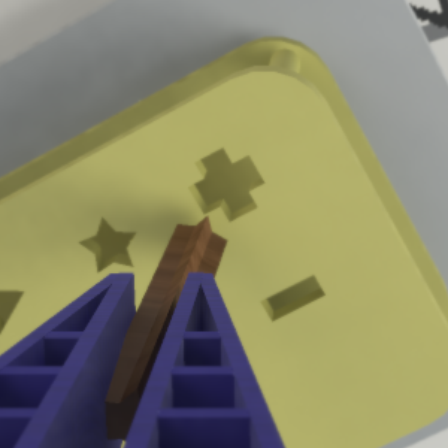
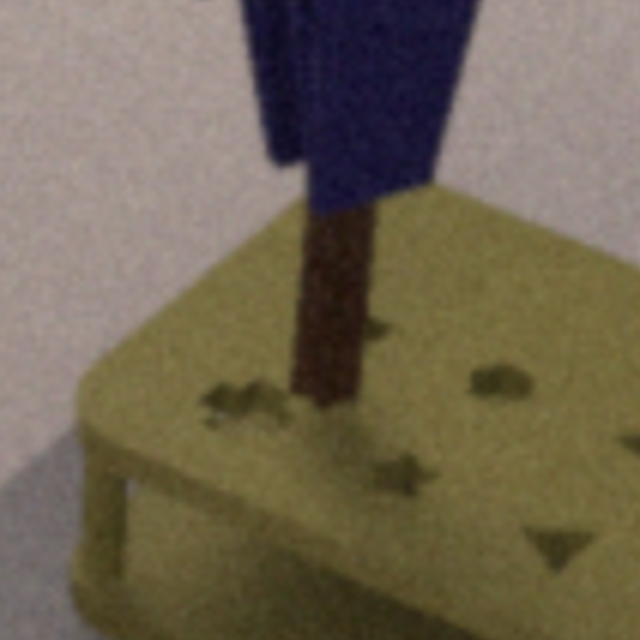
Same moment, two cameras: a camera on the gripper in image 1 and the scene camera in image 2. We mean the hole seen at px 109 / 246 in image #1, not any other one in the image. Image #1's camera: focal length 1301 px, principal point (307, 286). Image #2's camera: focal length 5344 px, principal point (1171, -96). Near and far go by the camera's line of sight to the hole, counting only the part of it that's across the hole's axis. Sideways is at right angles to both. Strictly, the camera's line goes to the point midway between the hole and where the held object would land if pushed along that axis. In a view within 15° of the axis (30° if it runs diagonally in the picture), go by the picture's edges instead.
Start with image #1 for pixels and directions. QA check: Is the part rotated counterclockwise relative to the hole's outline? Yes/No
No

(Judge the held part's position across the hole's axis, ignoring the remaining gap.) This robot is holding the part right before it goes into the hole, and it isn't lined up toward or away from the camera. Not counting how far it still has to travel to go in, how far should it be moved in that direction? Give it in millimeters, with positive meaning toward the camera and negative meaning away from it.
-8 mm

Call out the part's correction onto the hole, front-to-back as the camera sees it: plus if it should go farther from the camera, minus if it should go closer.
+8 mm

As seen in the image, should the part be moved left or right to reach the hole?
Left
